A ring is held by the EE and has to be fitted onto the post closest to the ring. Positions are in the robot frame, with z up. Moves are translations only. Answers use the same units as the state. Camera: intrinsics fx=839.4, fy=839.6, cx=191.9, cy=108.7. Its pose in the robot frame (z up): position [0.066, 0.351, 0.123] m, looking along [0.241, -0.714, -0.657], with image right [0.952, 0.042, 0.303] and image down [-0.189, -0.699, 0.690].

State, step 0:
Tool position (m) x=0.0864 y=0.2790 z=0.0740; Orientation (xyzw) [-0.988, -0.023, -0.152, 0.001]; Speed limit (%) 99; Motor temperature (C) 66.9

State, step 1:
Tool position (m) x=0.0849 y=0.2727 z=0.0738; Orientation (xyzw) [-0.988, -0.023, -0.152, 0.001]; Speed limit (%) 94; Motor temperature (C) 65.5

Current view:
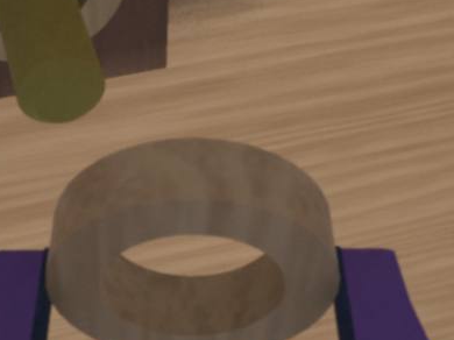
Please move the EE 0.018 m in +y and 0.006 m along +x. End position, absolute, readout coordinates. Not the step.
x=0.0909 y=0.2907 z=0.0738
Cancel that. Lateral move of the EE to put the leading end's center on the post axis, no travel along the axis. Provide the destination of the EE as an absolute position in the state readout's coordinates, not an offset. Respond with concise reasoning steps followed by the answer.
Now at x=0.0849 y=0.2727 z=0.0738
Move by x=-0.0093 y=-0.0031 z=0.0000
x: 0.0849 - 0.0093 = 0.0756
y: 0.2727 - 0.0031 = 0.2696
z: 0.0738 + 0.0000 = 0.0738
=> x=0.0756 y=0.2696 z=0.0738
